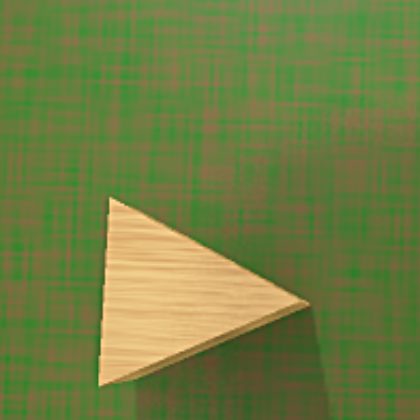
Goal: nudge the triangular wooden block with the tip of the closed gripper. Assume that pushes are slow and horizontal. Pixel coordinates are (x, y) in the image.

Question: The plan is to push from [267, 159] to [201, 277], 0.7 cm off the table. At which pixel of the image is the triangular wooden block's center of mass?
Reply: [184, 297]

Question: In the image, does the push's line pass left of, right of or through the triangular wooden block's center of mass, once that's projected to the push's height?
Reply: Through it

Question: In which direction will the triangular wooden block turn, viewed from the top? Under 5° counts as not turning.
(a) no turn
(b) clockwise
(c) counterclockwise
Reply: a
